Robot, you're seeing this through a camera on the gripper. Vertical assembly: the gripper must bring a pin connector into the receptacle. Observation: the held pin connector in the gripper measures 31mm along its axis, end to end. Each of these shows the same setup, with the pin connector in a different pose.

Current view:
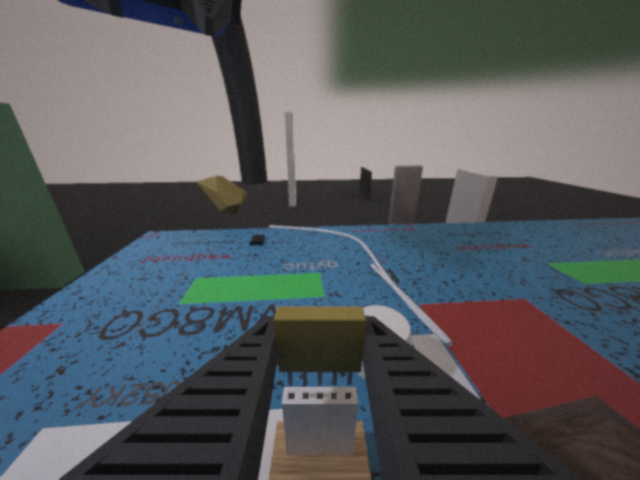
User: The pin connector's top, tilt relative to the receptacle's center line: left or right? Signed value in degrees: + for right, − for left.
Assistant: 0
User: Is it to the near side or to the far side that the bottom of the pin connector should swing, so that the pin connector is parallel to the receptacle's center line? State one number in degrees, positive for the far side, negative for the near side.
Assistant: 0
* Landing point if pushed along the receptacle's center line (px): [320, 395]
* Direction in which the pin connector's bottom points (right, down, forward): [0.00, 0.92, 0.40]
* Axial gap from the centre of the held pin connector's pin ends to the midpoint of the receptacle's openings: 6.4 mm

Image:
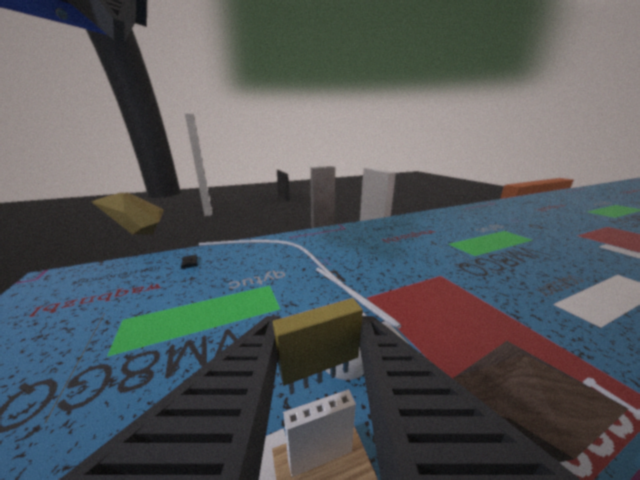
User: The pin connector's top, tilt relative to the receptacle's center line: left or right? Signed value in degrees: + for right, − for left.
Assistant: 0
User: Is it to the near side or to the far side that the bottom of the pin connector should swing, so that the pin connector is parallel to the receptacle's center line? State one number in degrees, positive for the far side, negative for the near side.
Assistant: -3
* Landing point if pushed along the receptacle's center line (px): [319, 407]
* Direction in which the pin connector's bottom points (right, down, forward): [0.01, 0.89, 0.45]
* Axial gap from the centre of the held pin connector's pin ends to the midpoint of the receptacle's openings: 14.6 mm

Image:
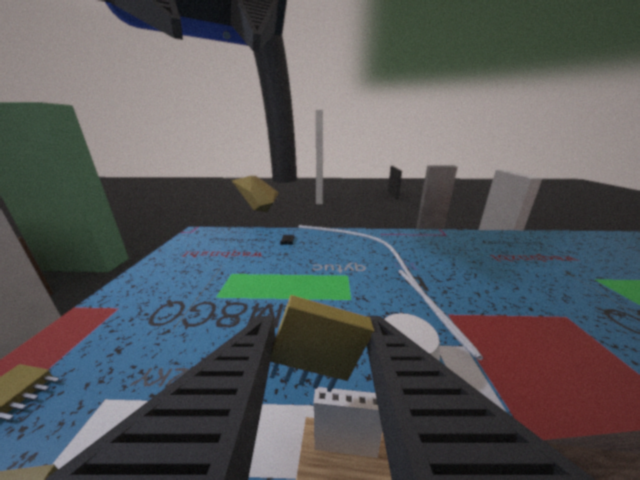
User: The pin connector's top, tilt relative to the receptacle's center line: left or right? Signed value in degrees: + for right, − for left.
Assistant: 19
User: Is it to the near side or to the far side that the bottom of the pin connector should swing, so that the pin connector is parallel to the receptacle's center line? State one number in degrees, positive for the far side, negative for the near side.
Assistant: 5
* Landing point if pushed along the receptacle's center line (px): [302, 409]
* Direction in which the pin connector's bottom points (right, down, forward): [-0.33, 0.88, 0.33]
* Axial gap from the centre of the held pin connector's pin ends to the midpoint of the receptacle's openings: 14.2 mm

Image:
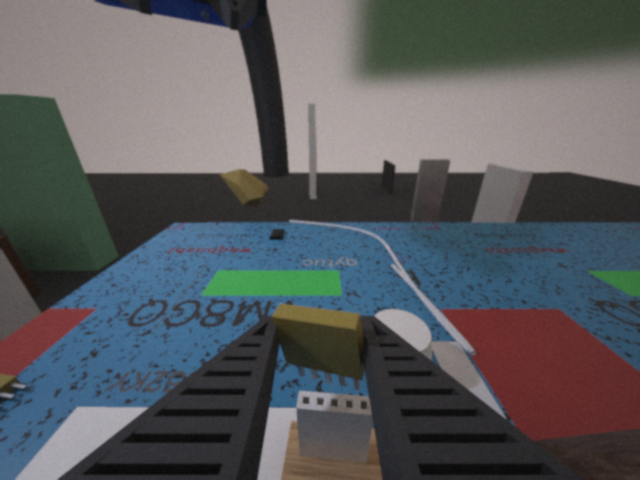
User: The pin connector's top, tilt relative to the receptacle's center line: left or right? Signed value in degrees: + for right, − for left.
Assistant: -9
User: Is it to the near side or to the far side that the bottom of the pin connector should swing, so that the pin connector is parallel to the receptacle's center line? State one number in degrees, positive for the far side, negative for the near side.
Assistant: -2
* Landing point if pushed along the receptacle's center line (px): [328, 394]
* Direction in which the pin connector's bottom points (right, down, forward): [0.16, 0.89, 0.44]
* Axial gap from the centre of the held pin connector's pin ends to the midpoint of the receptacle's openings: 7.2 mm

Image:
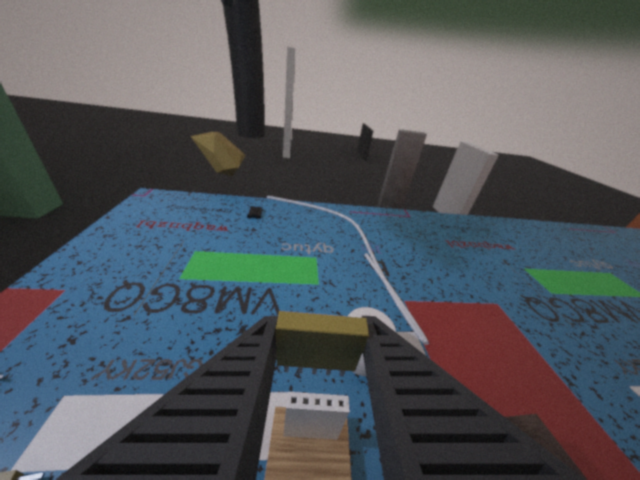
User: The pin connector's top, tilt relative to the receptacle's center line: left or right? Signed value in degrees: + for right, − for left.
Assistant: -1
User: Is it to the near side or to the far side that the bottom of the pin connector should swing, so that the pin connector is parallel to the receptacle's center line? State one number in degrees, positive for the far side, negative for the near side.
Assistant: -3
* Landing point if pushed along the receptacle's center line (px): [307, 402]
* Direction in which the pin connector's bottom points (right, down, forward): [-0.10, 0.79, 0.60]
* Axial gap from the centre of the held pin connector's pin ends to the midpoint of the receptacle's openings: 24.6 mm

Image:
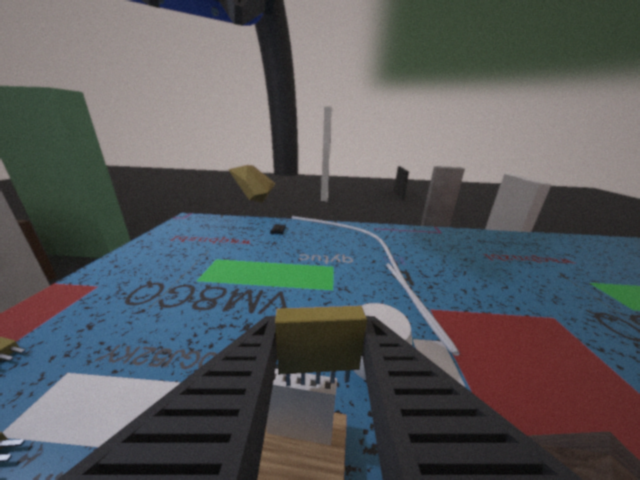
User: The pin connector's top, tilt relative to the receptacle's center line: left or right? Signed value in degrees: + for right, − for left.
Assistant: 0
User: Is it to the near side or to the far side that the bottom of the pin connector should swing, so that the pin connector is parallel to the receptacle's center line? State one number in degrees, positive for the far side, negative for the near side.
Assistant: 0
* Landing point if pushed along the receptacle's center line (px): [317, 387]
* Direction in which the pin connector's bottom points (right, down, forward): [-0.03, 0.91, 0.42]
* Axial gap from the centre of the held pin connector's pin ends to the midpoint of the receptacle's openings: 2.8 mm

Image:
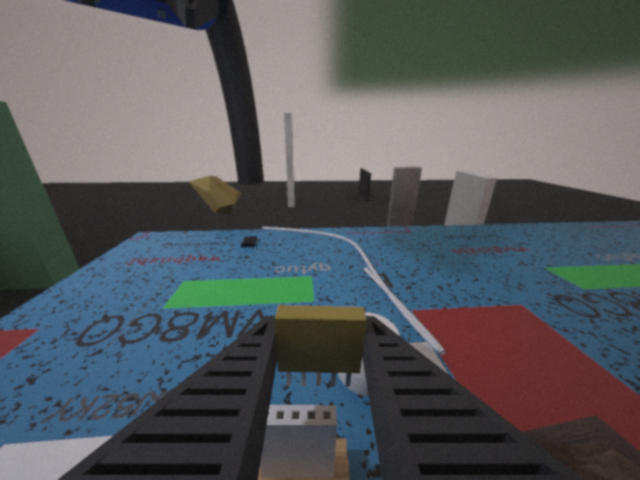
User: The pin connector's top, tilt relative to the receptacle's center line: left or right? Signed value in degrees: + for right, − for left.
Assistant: 1
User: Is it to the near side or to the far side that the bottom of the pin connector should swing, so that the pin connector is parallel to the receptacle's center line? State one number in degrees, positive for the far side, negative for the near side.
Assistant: 1
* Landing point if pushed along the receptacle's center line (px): [318, 394]
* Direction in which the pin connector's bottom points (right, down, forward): [-0.03, 0.92, 0.39]
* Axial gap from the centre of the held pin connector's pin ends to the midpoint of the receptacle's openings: 5.3 mm

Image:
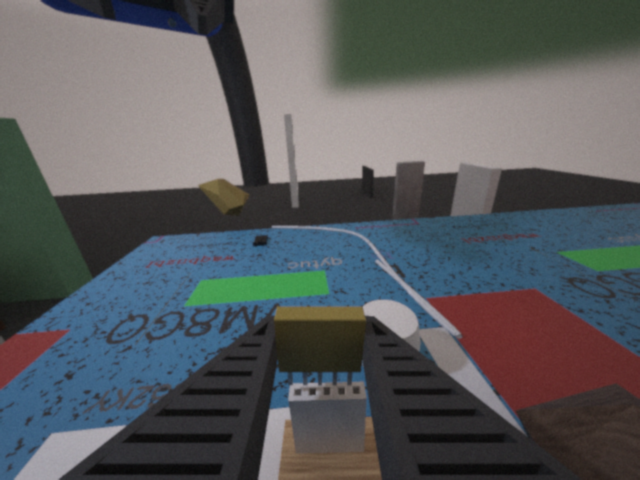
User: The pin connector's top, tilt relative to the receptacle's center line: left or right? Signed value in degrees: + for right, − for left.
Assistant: 2
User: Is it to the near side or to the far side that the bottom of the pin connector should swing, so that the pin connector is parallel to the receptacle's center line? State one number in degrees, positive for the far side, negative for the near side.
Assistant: 0
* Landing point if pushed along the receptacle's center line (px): [320, 388]
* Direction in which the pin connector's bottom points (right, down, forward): [0.00, 0.92, 0.40]
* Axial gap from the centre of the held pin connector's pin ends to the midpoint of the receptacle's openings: 2.9 mm
